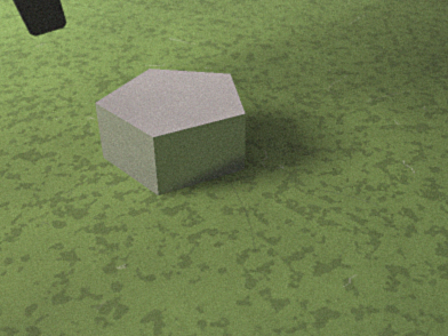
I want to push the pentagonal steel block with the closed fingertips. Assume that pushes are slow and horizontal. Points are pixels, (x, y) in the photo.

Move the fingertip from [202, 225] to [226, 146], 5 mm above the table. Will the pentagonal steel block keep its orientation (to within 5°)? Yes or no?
No
